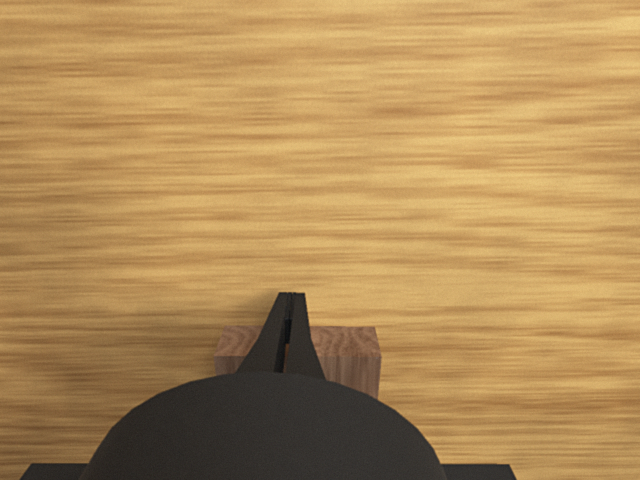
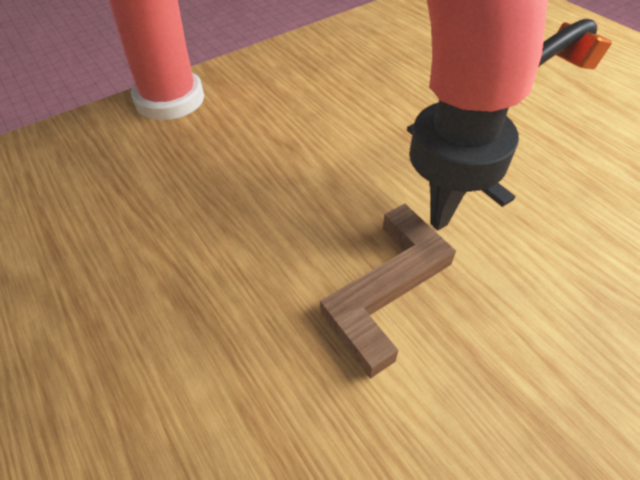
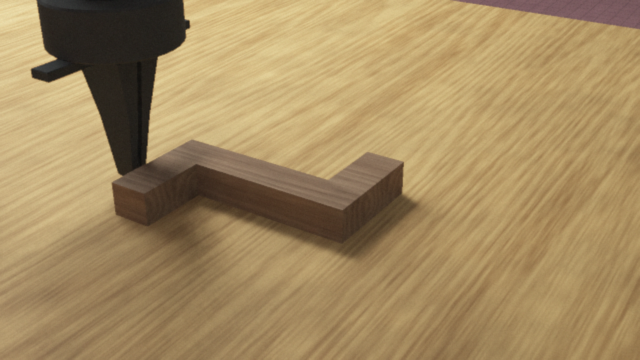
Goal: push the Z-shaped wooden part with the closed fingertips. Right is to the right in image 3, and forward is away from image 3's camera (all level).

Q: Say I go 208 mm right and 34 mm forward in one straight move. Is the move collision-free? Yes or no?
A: No
